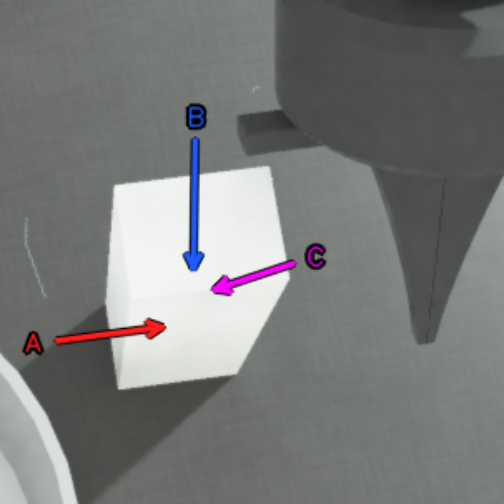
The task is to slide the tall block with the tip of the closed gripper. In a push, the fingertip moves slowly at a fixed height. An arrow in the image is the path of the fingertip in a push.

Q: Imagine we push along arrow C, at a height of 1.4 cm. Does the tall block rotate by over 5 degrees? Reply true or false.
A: true
